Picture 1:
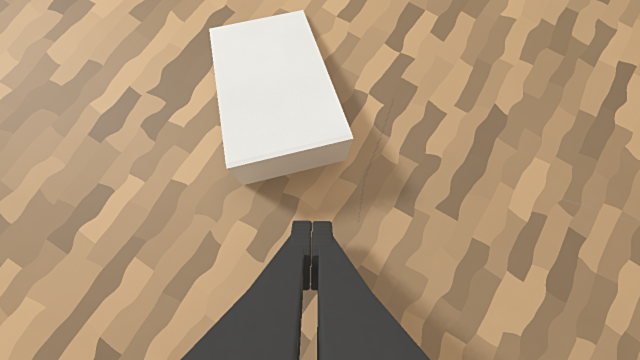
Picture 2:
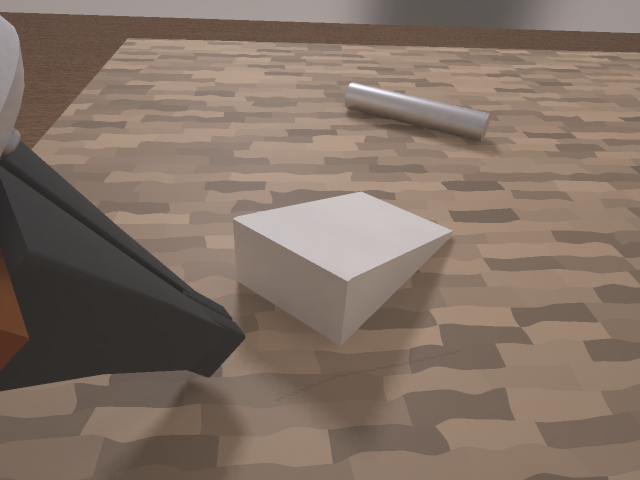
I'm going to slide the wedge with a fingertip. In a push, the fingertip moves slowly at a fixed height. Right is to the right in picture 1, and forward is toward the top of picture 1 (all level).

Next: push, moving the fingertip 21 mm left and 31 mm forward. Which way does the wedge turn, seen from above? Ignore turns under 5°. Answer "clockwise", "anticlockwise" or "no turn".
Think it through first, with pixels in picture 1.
The push goes from [311, 237] to [261, 161].
In picture 1, it goes mostly up.
The center of mass is at [278, 104].
The push's line passes left of the center of mass.
Pushing up, left of the center of mass, turns it clockwise.
Answer: clockwise
